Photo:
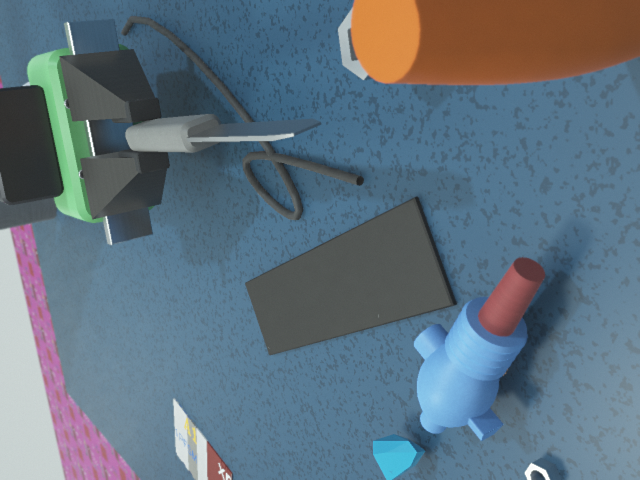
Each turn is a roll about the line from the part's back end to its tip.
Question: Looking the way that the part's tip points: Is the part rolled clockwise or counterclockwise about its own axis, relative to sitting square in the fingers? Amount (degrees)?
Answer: 11.0° clockwise
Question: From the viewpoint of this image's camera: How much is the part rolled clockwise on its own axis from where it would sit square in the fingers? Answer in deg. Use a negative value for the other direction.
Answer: -11.0
